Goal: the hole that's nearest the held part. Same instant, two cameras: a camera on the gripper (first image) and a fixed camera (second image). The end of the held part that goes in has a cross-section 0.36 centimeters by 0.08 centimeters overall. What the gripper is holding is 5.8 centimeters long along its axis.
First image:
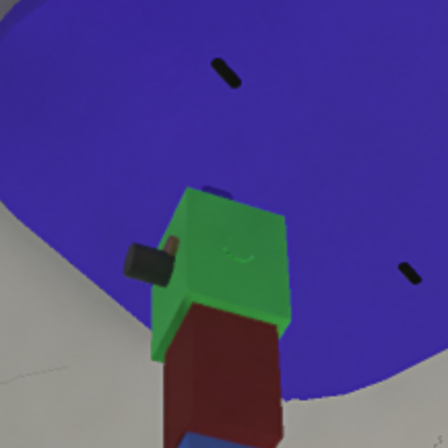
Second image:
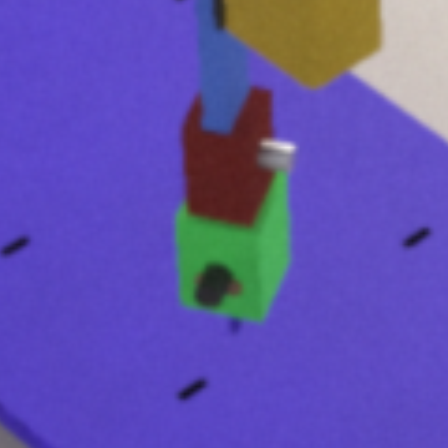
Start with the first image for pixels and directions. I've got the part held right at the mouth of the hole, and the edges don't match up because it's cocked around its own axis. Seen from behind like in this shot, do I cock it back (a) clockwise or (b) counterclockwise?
a
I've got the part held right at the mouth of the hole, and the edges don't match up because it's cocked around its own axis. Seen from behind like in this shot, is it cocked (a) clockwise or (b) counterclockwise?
b
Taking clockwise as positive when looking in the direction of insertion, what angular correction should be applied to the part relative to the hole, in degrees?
30°
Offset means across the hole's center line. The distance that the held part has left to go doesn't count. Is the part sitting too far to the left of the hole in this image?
Yes
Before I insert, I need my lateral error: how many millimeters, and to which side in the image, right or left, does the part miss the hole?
1.2 mm, left
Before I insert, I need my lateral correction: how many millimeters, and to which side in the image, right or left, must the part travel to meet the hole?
1.2 mm, right
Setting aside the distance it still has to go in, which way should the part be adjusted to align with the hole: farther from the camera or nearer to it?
Nearer
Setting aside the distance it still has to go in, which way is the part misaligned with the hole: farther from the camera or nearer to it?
Farther
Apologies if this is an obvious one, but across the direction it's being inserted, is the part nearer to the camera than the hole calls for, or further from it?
further
